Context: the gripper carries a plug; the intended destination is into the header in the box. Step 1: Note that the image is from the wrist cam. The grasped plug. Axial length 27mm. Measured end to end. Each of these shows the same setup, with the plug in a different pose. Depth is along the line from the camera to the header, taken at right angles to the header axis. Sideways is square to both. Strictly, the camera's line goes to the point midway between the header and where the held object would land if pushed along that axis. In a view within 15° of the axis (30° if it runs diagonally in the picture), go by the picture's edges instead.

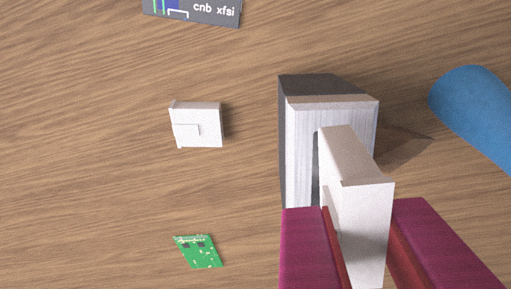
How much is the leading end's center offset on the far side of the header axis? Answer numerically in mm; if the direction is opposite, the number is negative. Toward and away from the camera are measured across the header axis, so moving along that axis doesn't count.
-5

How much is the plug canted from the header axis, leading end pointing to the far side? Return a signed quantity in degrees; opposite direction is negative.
-6.9

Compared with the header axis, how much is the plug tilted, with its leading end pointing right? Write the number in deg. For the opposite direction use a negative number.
3.0

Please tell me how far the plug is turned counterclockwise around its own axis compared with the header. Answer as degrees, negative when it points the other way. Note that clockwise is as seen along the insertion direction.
5.0

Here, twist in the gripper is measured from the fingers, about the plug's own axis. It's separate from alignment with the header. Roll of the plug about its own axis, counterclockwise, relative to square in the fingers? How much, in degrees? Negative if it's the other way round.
0.0

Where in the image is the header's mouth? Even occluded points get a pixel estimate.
[326, 171]

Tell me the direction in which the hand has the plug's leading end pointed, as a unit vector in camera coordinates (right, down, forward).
[0.03, -0.47, 0.88]

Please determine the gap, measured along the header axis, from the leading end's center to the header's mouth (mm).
9 mm

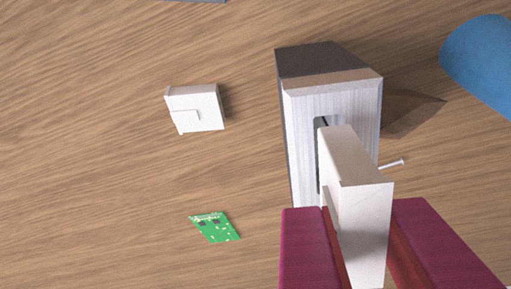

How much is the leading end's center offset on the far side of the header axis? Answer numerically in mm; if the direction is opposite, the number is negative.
0

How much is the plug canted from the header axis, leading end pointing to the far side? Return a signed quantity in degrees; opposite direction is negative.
-0.4

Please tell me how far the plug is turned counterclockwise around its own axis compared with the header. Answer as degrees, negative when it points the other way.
0.0

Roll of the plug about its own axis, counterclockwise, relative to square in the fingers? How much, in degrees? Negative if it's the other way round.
0.7

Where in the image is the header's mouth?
[330, 157]

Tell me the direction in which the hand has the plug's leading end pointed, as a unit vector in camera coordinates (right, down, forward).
[0.03, -0.47, 0.88]

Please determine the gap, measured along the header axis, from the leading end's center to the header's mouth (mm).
6 mm

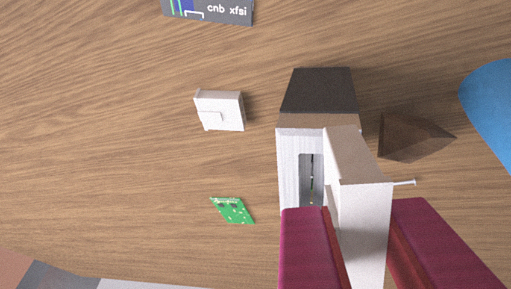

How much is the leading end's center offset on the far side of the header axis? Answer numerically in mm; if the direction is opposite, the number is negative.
-16

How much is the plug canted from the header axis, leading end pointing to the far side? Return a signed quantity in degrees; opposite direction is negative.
2.9

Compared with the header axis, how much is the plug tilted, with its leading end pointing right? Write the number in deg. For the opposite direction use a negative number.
-7.5

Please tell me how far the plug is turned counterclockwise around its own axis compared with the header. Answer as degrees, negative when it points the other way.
3.2

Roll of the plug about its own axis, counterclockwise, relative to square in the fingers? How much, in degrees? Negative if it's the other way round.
0.4

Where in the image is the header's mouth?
[311, 186]

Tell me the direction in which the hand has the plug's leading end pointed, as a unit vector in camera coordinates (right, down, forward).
[0.09, -0.47, 0.88]

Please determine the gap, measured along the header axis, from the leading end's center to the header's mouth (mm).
12 mm

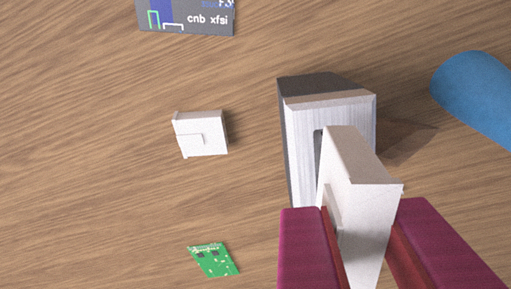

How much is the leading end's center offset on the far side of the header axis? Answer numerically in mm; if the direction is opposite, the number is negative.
-4

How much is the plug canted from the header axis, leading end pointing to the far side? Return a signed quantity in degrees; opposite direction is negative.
-7.6

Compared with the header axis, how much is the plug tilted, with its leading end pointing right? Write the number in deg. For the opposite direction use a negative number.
3.7

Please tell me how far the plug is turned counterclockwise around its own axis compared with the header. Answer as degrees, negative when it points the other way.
-6.2

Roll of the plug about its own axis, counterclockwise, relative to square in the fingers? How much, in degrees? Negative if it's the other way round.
-6.2

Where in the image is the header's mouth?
[329, 169]

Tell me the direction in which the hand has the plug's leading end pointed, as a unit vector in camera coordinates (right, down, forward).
[0.03, -0.47, 0.88]

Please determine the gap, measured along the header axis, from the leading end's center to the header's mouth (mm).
9 mm

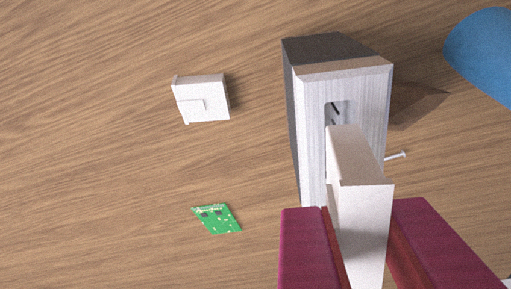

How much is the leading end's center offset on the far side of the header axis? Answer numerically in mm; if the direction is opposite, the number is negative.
1

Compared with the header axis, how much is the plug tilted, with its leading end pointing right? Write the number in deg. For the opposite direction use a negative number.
4.5

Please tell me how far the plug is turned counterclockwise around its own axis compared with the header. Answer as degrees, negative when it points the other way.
0.0

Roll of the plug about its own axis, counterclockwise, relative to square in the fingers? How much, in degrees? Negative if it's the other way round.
0.0

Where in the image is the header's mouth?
[339, 142]

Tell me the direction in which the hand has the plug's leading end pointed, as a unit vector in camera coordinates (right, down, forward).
[0.11, -0.49, 0.87]

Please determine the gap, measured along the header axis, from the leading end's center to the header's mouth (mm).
10 mm

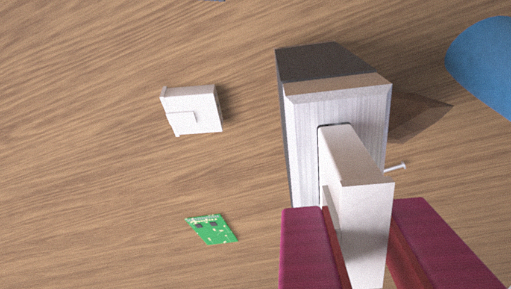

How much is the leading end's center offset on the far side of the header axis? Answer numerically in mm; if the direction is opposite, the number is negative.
0

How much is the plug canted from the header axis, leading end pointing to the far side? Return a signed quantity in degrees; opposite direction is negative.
0.0

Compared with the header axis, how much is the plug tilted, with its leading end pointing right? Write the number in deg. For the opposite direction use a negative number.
0.0

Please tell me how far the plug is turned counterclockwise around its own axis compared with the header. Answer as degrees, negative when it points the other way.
0.0

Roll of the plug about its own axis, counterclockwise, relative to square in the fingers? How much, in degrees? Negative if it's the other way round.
0.0

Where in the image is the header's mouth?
[333, 167]

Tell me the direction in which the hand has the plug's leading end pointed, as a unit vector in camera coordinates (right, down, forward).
[0.03, -0.47, 0.88]

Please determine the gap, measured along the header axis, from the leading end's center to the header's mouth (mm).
1 mm
